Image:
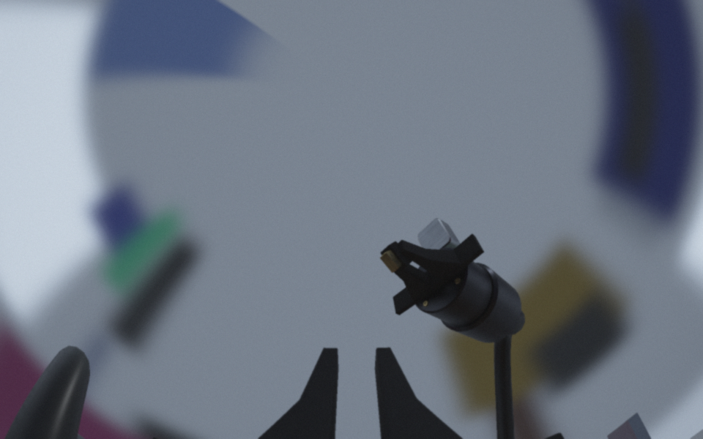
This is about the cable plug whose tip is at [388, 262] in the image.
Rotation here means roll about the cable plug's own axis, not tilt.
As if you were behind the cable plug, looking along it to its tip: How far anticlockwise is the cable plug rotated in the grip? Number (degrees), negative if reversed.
0.0
